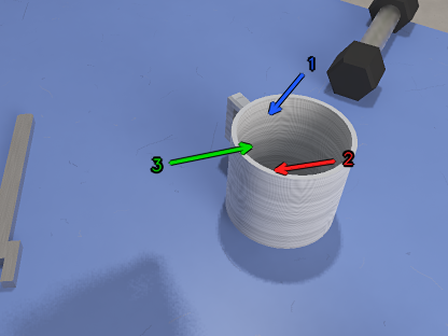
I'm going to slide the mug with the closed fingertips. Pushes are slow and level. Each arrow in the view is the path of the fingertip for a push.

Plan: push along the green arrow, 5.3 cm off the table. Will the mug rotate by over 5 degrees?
Yes.
